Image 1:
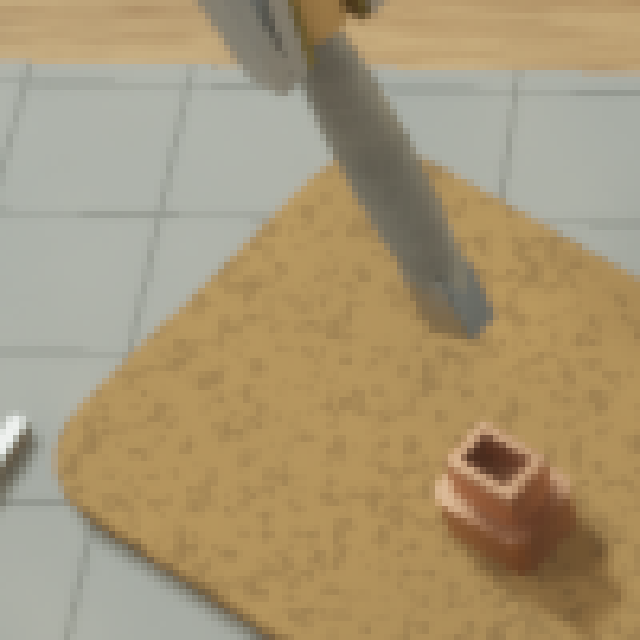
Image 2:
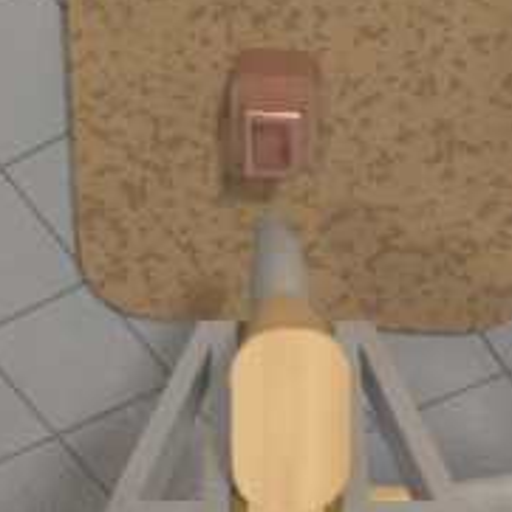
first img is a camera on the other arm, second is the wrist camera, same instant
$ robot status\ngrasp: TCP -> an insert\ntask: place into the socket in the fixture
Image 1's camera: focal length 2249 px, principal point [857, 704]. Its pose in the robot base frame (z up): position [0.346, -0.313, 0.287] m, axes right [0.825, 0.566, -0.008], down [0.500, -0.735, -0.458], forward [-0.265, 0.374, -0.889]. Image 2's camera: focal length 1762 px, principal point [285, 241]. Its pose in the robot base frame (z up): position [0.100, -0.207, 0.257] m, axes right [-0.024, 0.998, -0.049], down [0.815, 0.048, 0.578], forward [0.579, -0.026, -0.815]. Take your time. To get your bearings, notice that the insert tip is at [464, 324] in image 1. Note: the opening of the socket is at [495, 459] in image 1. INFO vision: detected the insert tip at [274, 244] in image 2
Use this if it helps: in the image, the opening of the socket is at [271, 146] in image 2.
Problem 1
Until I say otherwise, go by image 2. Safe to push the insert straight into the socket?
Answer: Not yet. Swing the insert's back end 2° to the left and 23° away from the viewer, pivoting on its tip. Move the insert 1.6 mm to the left and 1.2 mm away from the viewer. Then guide it straight in.
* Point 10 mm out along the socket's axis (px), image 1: [481, 411]
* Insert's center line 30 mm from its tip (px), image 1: [343, 94]
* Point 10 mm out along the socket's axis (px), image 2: [266, 188]
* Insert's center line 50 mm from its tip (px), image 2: [285, 367]
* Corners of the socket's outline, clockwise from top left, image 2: [252, 121], [290, 123], [289, 171], [251, 169]
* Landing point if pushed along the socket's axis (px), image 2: [284, 140]
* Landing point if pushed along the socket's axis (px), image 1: [496, 445]
